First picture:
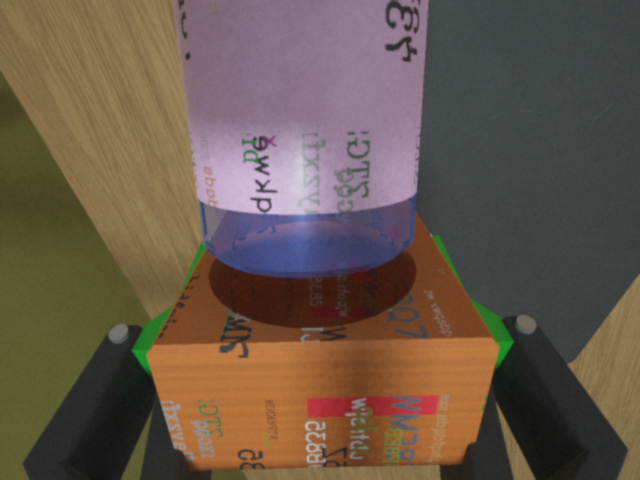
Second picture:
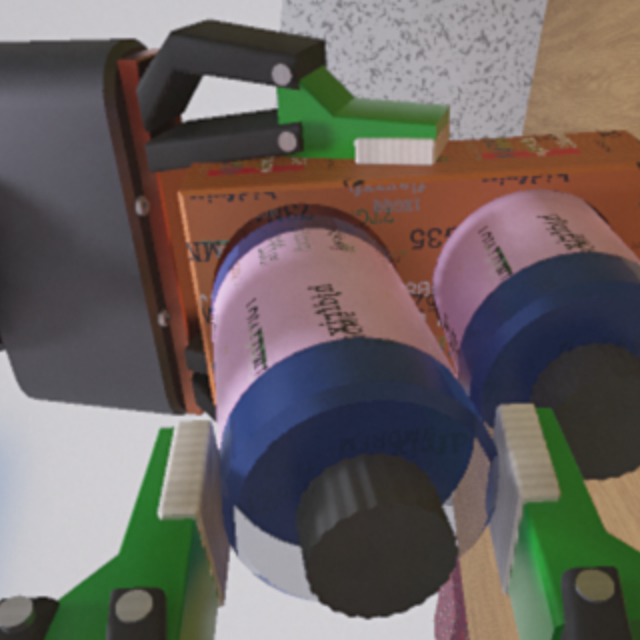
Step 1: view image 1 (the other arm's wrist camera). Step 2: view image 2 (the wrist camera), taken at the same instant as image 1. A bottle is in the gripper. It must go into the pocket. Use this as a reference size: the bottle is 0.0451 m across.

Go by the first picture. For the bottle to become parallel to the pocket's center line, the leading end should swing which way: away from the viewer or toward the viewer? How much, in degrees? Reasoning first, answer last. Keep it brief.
If it were straight, the bottle would be seen about 63° from end-on
It's seen about 71° from end-on
Its tail end leans 71 - 63 = 8° away from the viewer, so its leading end points toward the viewer
Answer: 8 deg away
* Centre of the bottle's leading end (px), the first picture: (309, 239)
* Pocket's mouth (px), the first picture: (312, 261)
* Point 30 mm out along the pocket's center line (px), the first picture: (308, 128)
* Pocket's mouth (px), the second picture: (306, 296)
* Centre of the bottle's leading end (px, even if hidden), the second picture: (305, 303)
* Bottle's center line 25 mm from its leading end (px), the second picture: (319, 351)
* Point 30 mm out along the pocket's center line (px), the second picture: (304, 353)
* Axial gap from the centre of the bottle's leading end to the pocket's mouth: 5.8 mm
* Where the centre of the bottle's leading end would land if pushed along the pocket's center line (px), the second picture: (306, 293)
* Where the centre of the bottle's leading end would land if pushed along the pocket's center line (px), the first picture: (310, 262)
